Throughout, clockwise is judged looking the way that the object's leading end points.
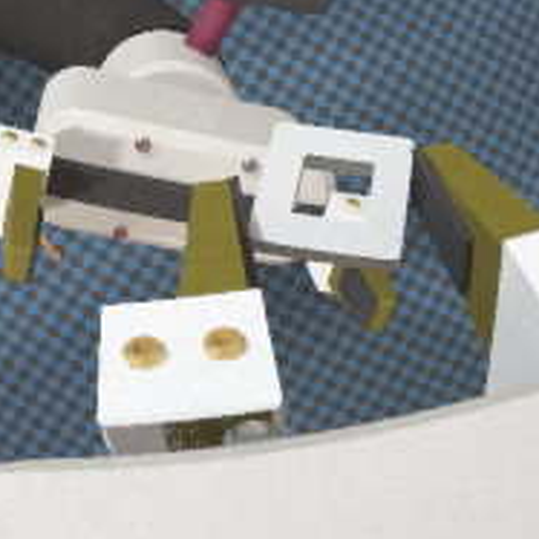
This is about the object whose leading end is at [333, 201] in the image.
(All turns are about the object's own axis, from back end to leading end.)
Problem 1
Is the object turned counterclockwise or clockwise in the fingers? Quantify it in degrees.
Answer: clockwise, 21°

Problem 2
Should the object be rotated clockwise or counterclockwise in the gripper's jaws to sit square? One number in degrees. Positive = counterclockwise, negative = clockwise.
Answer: +21
